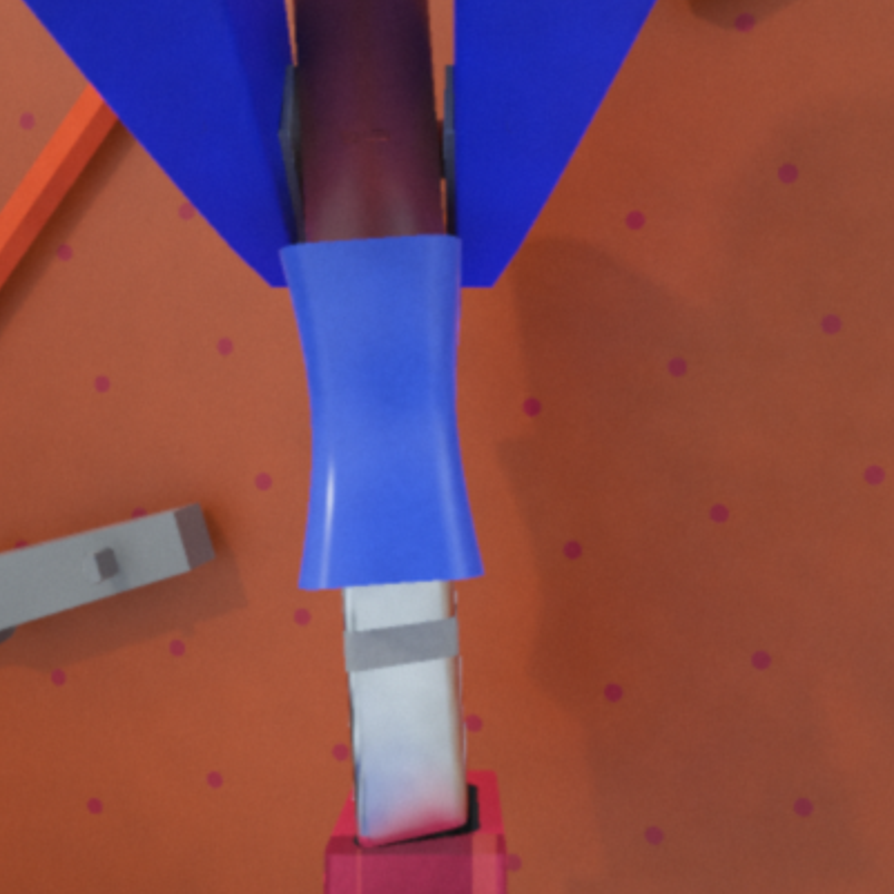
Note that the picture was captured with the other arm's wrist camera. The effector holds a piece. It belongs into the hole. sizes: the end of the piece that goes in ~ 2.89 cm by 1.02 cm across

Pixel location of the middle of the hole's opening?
[422, 806]

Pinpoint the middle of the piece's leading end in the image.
[418, 798]

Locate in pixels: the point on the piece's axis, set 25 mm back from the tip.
[402, 553]

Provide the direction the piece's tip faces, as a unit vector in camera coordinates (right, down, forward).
[0.07, 0.99, -0.08]

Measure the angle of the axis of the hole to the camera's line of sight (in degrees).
76.8

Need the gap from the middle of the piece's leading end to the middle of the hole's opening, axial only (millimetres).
1.2

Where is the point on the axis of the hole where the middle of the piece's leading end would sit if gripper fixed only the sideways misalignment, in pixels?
[422, 793]

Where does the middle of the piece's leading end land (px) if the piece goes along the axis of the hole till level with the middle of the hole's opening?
[418, 811]

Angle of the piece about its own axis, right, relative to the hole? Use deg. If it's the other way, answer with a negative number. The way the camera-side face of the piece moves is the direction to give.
0.0

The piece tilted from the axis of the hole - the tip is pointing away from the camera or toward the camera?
away

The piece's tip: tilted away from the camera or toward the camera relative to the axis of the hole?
away

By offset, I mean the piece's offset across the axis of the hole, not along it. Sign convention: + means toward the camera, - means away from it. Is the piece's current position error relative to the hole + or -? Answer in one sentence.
The error is +.

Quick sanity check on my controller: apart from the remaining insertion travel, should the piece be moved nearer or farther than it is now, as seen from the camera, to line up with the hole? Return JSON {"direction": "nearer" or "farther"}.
{"direction": "farther"}

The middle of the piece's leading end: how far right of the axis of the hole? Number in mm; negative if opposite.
-0.4
